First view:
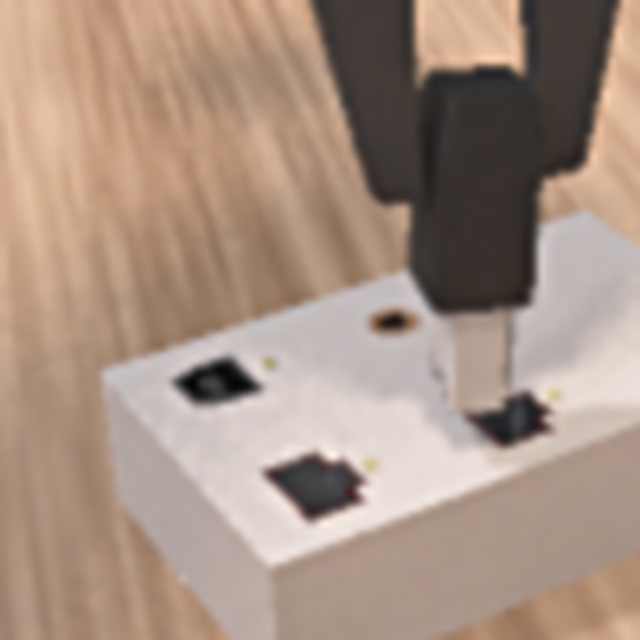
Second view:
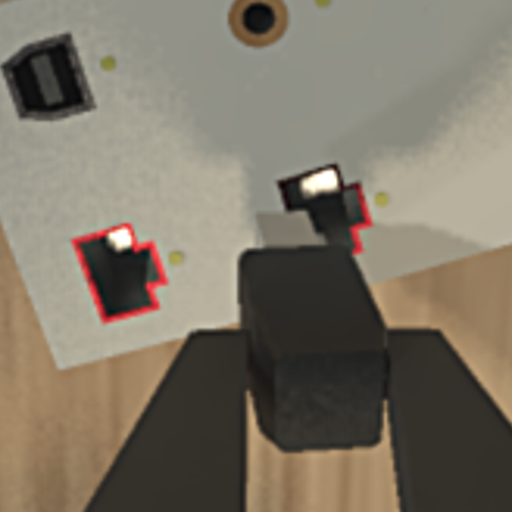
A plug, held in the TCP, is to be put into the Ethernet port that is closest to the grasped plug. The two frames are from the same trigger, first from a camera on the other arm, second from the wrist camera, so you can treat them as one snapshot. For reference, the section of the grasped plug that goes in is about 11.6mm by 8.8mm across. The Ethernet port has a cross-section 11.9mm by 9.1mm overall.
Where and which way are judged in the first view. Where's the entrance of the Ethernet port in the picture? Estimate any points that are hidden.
(501, 416)
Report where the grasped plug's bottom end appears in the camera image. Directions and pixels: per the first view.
(464, 390)
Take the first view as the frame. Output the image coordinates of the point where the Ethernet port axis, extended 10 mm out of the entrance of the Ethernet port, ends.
(500, 353)
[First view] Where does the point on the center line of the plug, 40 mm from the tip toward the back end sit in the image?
(479, 106)
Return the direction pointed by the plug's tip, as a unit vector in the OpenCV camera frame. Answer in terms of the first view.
[-0.04, 0.91, 0.42]
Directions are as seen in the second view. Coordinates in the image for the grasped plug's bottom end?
(280, 253)
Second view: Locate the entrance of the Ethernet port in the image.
(320, 216)
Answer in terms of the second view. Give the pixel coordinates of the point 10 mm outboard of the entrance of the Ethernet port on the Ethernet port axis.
(325, 246)
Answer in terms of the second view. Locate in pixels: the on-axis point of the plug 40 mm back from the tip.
(325, 389)
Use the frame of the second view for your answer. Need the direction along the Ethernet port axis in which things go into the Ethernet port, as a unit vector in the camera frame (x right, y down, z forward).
[0.00, -0.27, 0.96]
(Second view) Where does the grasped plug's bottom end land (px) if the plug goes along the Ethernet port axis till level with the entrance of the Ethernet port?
(278, 233)
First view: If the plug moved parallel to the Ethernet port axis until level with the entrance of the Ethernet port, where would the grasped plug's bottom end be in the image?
(465, 433)
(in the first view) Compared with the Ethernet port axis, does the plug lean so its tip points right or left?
Left
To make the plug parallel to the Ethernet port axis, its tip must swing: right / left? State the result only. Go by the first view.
Right
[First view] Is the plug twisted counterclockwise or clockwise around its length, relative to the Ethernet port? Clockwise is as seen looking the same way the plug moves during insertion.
Clockwise
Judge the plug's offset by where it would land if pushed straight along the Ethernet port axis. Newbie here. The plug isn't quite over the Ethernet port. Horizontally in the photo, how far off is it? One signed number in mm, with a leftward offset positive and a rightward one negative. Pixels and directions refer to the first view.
+4.8 mm
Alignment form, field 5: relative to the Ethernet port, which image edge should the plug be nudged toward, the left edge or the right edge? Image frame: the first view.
Right edge
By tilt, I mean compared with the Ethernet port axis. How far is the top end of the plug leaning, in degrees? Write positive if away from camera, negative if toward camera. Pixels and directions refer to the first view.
+3°
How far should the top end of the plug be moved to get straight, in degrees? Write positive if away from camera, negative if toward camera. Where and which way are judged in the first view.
-3°
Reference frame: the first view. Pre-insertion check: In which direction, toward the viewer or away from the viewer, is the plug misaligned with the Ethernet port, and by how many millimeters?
Toward the viewer, 3.7 mm
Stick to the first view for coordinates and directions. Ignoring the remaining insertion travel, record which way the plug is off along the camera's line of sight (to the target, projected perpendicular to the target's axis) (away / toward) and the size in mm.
Toward, 3.7 mm
